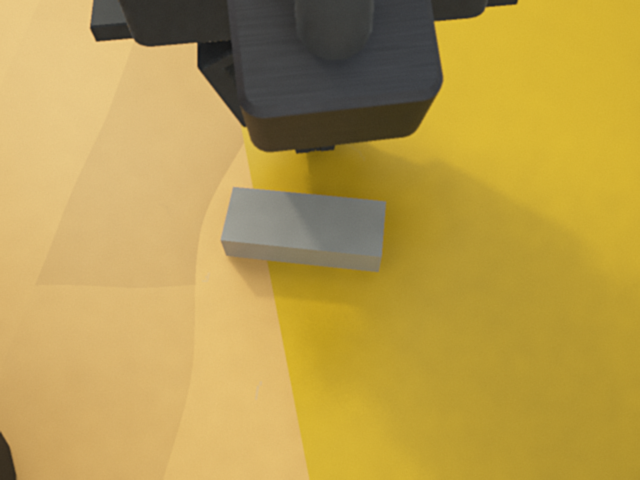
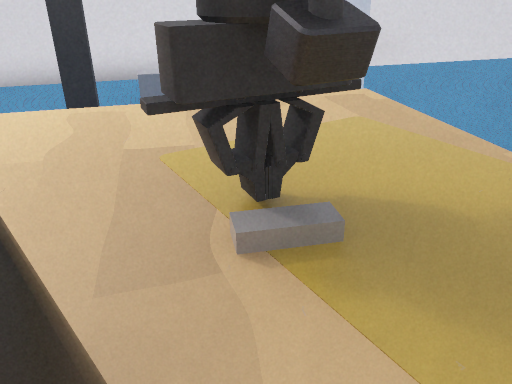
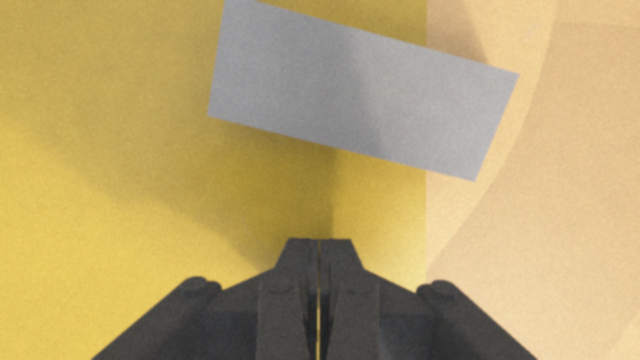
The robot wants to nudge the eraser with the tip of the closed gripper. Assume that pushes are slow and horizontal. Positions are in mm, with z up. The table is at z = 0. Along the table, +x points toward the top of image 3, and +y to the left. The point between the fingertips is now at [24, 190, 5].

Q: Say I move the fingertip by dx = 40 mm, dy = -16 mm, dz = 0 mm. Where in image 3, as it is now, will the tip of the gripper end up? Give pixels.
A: [394, 120]

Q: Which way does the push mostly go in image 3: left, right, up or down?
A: up

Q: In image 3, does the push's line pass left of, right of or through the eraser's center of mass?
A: Right of it

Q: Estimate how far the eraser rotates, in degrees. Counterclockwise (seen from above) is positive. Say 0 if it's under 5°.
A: 14
